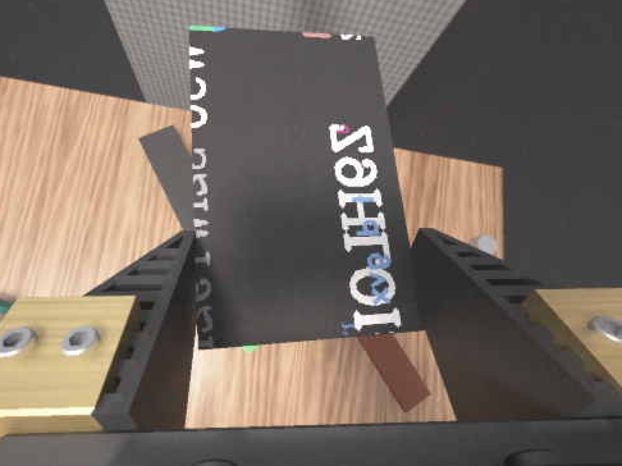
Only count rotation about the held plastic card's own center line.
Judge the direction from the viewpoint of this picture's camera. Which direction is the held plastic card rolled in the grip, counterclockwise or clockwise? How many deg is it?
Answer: 5.9° clockwise
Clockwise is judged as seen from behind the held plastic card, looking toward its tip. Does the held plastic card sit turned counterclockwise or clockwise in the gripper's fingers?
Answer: Clockwise
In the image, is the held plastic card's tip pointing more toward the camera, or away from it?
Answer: Away
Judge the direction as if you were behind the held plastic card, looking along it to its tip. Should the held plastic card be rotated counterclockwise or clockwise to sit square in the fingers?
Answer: Counterclockwise
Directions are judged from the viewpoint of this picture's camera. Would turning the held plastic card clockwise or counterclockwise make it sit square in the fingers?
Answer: Counterclockwise
